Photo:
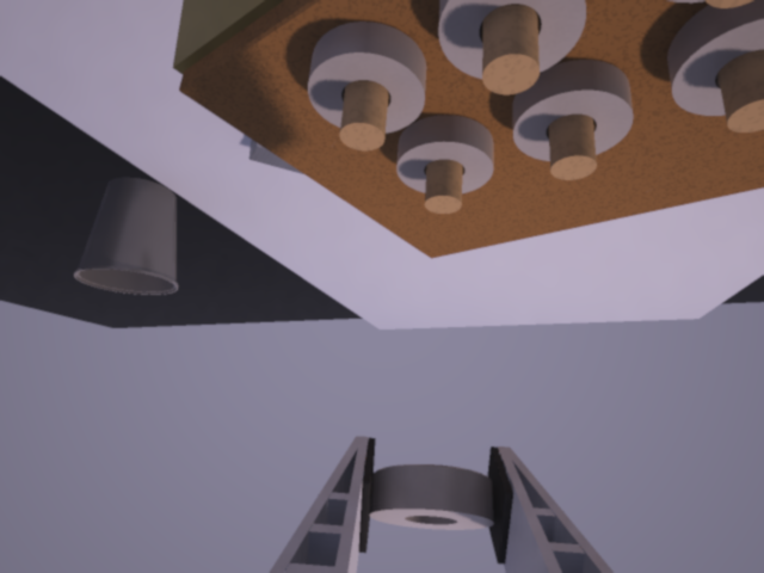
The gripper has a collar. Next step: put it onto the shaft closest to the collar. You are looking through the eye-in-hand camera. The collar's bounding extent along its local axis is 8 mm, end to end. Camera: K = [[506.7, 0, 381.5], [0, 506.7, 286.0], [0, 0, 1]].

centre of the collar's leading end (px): (431, 478)
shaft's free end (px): (443, 205)
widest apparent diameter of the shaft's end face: 37 px
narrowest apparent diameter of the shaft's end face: 18 px
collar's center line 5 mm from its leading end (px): (431, 505)
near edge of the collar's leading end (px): (431, 464)
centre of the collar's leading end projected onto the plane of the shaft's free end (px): (442, 205)
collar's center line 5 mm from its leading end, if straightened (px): (430, 505)
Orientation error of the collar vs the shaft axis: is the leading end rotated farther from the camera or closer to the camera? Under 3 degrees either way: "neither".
farther
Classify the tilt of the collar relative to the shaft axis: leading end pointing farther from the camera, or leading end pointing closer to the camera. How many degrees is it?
farther, 13 degrees
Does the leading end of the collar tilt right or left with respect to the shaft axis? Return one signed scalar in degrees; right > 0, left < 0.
-1
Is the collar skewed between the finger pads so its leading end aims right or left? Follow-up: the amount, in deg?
0 degrees
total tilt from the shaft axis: 13 degrees
